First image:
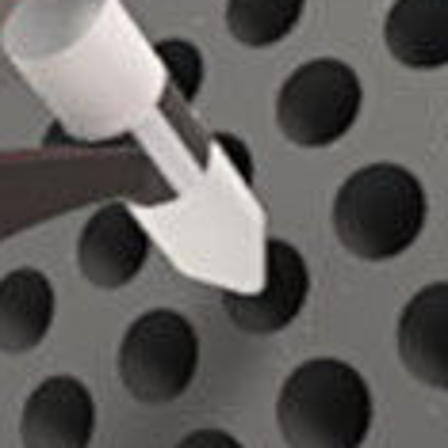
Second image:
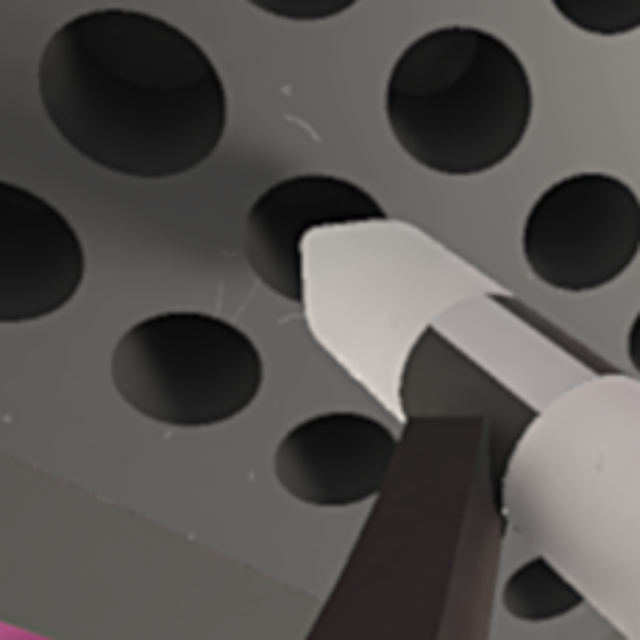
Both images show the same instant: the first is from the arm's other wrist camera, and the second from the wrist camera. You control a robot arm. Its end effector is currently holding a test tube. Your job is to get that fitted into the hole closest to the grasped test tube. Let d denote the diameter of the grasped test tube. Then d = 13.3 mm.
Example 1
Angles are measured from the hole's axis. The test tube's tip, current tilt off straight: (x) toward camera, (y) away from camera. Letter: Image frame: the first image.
x

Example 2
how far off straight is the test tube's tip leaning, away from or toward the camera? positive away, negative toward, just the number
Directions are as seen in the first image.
-5°

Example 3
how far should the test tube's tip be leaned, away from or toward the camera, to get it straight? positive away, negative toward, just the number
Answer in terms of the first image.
+5°

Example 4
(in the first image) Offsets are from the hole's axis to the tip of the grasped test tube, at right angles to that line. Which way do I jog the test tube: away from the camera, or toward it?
toward

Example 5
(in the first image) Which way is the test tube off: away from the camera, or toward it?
away

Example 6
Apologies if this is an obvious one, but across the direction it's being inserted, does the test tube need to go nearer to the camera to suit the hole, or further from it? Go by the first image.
nearer

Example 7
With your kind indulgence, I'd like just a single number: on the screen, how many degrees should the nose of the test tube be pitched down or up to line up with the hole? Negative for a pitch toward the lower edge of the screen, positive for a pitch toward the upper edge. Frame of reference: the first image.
+19°
